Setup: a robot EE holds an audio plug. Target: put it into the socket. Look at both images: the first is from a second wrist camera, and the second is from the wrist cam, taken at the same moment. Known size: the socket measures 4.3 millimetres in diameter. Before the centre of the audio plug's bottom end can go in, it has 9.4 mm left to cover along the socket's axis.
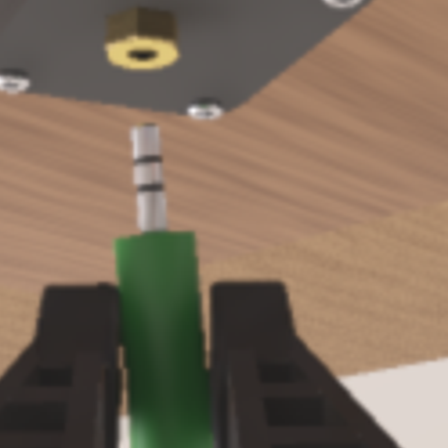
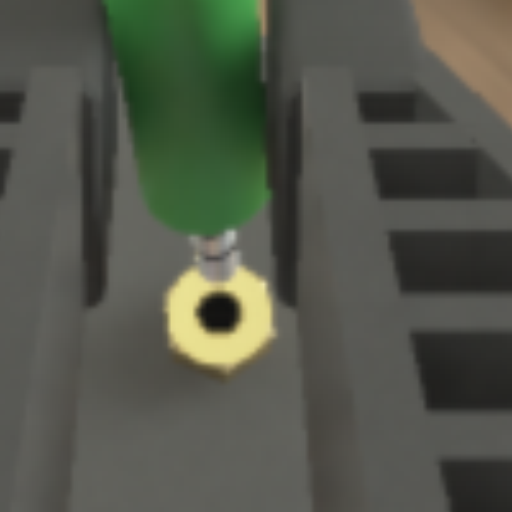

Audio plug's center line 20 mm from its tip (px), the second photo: (200, 135)

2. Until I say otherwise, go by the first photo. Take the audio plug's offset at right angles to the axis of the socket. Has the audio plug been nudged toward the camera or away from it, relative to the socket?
Away from it

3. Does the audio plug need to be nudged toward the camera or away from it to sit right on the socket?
Toward it
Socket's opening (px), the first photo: (142, 54)
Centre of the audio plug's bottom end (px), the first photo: (144, 124)
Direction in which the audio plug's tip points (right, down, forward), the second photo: [0.08, 0.63, 0.78]

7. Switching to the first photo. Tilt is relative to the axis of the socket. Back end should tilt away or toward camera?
toward
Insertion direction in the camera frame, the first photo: [-0.02, -0.87, 0.49]
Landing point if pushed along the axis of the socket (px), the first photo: (144, 57)
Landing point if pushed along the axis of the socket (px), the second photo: (216, 300)

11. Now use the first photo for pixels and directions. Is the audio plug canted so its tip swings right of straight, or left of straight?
Left

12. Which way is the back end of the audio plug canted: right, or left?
It's canted right.
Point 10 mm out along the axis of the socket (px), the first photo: (142, 125)
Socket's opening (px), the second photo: (219, 313)
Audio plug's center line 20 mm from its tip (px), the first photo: (158, 284)
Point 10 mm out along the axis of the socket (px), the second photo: (221, 280)
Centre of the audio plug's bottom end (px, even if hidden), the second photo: (217, 268)

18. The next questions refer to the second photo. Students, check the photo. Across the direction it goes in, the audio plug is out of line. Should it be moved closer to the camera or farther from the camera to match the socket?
Closer

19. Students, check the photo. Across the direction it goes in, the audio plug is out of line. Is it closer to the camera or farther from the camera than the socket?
Farther
